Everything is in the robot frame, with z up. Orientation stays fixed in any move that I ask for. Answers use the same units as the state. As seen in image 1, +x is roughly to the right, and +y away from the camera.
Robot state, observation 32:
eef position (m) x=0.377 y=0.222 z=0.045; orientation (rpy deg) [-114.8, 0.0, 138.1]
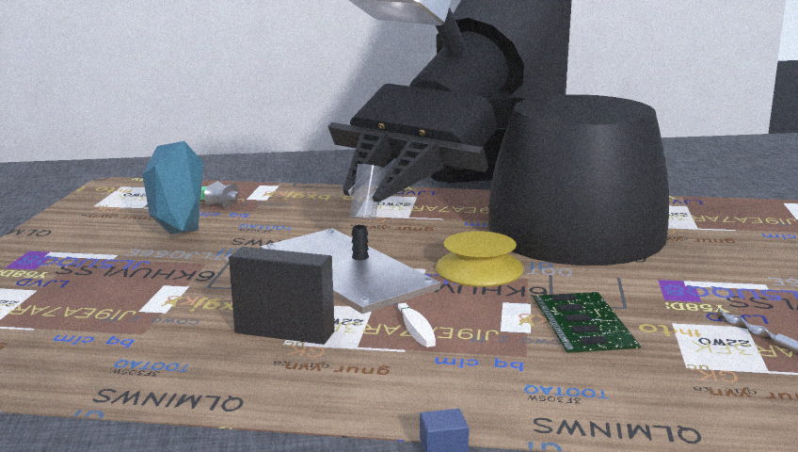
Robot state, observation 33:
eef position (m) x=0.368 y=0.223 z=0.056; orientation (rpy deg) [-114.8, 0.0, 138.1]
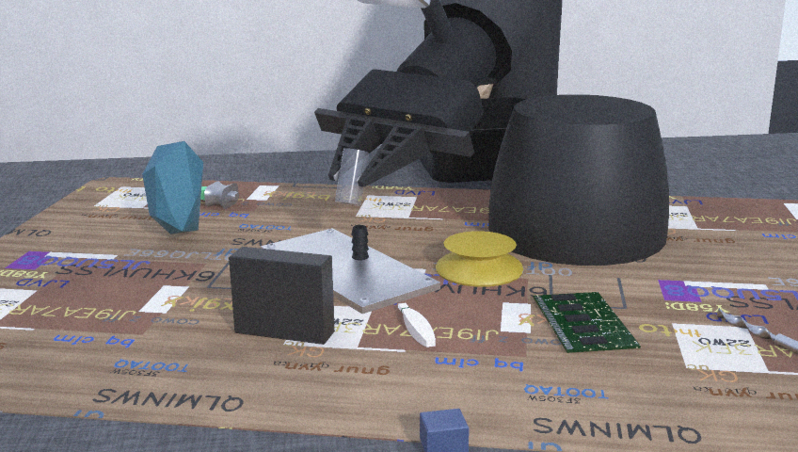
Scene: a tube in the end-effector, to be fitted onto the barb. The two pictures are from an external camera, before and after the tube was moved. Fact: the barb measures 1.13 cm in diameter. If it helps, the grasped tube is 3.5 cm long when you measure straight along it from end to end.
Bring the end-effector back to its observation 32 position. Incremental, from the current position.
x=0.009 y=-0.001 z=-0.011

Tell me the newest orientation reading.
[-114.8, 0.0, 138.1]
